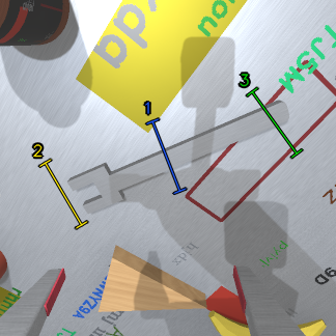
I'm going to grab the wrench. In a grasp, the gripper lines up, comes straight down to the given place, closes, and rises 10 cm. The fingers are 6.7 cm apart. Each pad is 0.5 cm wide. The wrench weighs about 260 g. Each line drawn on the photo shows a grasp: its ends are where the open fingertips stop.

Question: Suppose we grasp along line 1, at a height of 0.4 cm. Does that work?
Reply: Yes
